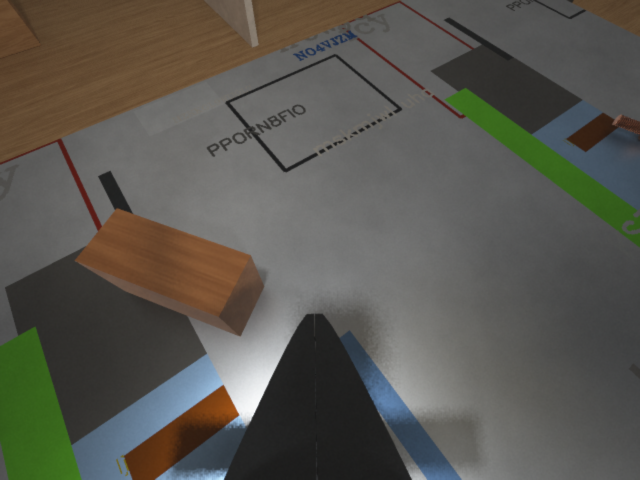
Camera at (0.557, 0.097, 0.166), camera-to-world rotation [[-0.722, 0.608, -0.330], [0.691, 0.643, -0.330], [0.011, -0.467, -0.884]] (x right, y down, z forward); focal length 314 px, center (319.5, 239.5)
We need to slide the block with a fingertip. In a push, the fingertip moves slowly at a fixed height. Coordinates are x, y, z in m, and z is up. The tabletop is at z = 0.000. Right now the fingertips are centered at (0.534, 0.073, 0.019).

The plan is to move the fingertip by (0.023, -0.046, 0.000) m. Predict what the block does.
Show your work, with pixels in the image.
The push goes from (314, 325) to (215, 290).
In the image, it goes mostly left.
The center of mass is at (181, 275).
The push's line passes through the center of mass.
Pushing left, through the center of mass, slides it with almost no turn.
Answer: It slides along with almost no turn.

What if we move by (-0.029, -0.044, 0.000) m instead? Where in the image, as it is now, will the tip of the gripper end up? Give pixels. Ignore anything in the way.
(297, 229)

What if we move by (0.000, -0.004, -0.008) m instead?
(308, 322)

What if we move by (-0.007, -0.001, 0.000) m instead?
(324, 313)

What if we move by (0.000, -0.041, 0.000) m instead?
(259, 266)

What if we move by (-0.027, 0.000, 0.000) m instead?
(354, 287)
